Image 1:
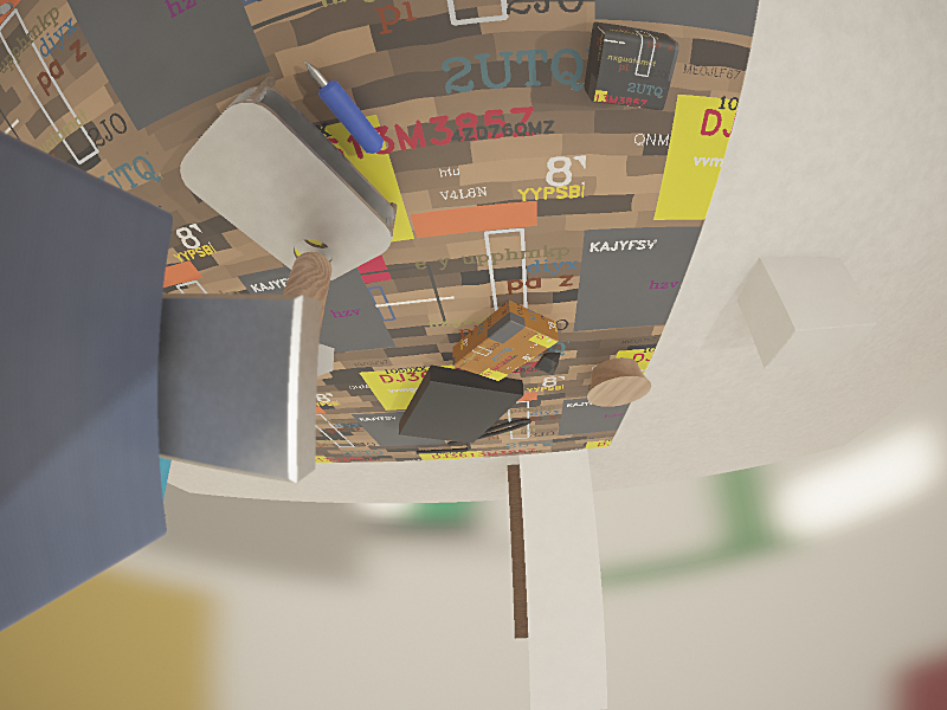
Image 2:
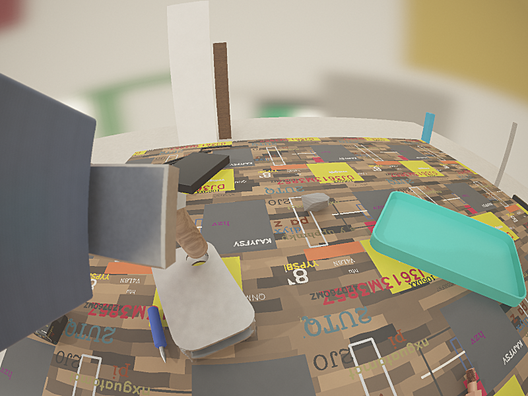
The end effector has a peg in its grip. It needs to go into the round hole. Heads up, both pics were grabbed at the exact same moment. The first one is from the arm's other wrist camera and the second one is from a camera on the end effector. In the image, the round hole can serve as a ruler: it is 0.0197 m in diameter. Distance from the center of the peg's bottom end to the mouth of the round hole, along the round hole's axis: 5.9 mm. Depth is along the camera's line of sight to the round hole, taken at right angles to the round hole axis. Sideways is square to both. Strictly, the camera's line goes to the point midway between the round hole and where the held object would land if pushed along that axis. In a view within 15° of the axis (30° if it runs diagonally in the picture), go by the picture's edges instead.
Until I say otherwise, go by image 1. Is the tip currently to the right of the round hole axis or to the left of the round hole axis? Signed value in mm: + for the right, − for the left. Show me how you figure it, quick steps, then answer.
Tip at [312, 269], round hole at [312, 253]
Gap along the axis ≈ 5.9 mm
Pushed straight in, it lands at [314, 260]
Its miss has a component of 3.9 px to the right
Scale that way ≈ 2.0 px/mm
Offset = 3.9 / 2.0 = 2.0 mm
So: 2.0
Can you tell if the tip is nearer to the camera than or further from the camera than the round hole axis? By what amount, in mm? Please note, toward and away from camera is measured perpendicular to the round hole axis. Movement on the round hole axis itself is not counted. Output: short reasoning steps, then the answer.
Image 1: tip at [312, 269], round hole at [312, 253]
Image 2: tip at [197, 248], round hole at [197, 257]
Let g be the gap along the axis, d the offset away from image 1's camera, and s the offset to the right in image 1
s ≈ 1.9 mm
In image 1 it looks 7.3 mm out along the axis: 0.73 g + 0.68 d = 7.3
In image 2 it looks 2.1 mm across the axis (right is positive): 0.77 d - 0.64 s = 2.1
Solving: g = 6.0 mm, d = 4.3 mm
So: 4.3 mm further
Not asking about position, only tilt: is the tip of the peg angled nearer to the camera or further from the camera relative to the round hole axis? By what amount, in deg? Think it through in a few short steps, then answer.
If it were straight, the peg would be seen about 49° from end-on
It's seen about 31° from end-on
Its tail end leans 49 - 31 = 18° nearer to the camera, so its tip points further from the camera
So: 18 deg further
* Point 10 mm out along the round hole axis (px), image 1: [308, 268]
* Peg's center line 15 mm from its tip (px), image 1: [307, 285]
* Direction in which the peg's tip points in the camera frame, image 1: [-0.16, -0.66, 0.74]
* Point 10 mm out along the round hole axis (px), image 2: [194, 249]
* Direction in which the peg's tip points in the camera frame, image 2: [0.16, 0.66, 0.74]
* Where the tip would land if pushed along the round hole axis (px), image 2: [198, 253]
